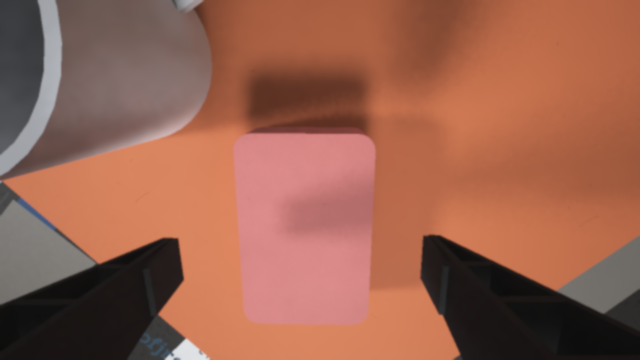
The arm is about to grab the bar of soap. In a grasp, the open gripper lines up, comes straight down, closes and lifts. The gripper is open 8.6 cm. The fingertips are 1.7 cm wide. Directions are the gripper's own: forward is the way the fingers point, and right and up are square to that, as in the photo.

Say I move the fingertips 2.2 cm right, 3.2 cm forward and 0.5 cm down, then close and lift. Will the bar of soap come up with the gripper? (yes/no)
no

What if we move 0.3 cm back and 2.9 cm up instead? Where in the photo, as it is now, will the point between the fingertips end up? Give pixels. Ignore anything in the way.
(296, 182)
